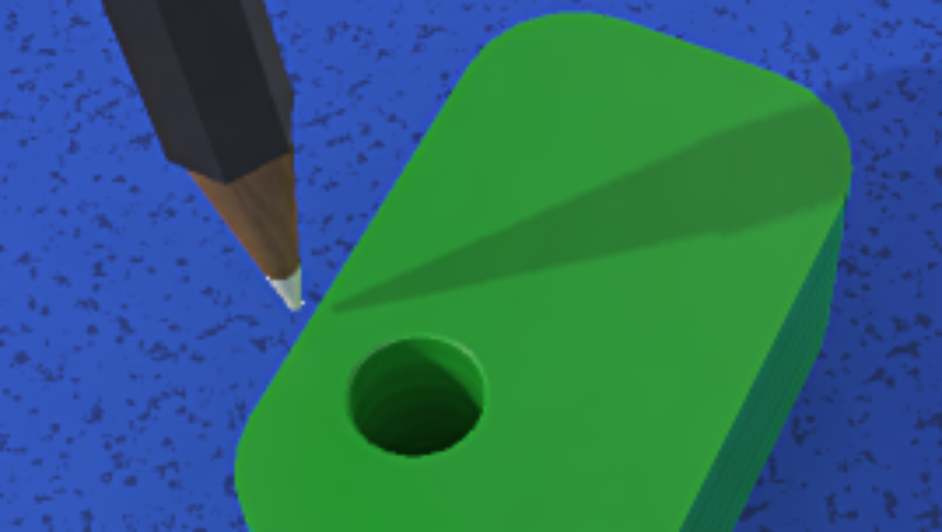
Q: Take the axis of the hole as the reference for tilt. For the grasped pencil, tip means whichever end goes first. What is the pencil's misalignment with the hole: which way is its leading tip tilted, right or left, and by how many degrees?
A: Right, 4 degrees

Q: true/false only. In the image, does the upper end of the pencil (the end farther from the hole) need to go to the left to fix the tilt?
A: false

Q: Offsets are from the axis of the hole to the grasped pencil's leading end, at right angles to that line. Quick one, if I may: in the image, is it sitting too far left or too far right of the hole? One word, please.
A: left

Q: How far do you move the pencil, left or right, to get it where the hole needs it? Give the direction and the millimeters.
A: 8 mm right

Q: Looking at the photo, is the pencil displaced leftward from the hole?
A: Yes

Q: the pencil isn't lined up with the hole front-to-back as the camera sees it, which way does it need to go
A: forward, toward the camera

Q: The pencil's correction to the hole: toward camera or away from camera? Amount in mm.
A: Toward camera, 9 mm.

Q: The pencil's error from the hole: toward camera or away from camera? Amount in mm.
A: Away from camera, 9 mm.

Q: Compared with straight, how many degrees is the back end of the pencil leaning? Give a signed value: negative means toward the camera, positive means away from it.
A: +2°

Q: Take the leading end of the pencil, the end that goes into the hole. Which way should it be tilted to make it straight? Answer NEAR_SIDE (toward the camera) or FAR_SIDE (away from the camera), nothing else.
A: FAR_SIDE
